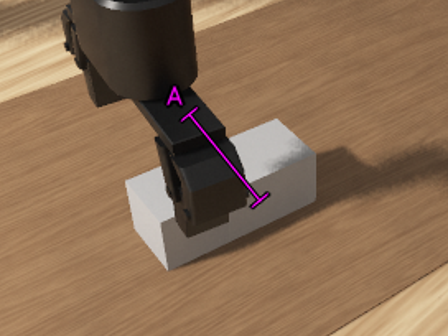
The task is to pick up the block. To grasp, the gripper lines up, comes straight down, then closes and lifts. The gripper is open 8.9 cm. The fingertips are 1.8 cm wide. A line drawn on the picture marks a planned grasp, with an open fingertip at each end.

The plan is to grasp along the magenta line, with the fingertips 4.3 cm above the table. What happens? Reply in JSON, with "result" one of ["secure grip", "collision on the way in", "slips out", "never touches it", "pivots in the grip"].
{"result": "never touches it"}
